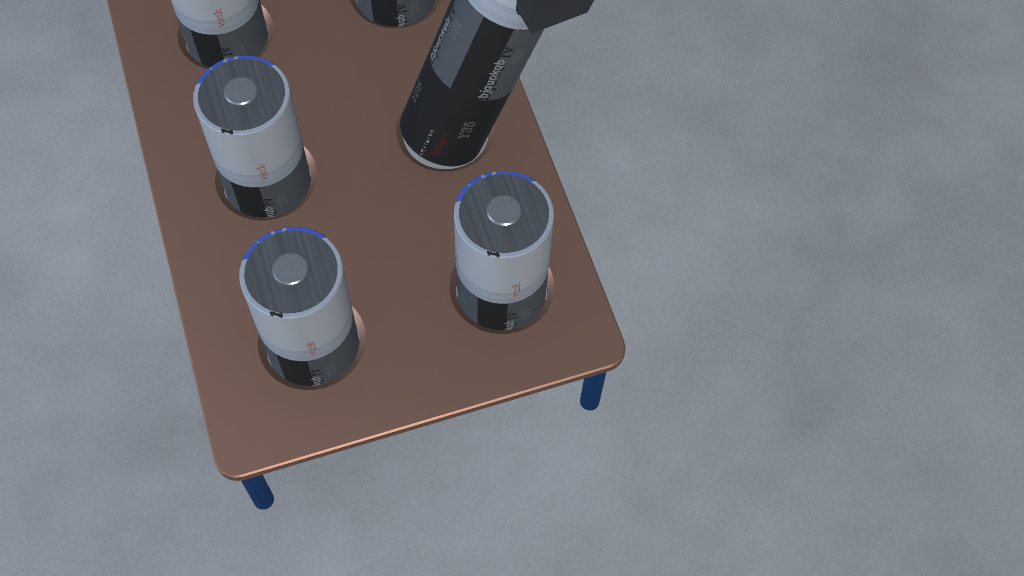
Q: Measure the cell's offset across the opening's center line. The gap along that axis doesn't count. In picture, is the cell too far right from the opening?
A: No
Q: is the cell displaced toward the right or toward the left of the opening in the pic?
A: toward the left
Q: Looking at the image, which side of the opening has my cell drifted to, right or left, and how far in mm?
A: Left, 1.2 mm
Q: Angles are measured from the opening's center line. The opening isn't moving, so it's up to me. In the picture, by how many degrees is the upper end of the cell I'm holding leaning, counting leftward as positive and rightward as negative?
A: -19°
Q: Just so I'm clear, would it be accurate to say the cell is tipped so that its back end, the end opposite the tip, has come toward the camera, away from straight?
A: No
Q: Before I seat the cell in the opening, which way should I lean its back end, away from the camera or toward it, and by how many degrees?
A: Toward the camera, by 7 degrees.
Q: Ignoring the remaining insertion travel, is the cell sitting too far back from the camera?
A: No.
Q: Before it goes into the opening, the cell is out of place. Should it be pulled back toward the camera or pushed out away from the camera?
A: Pushed out
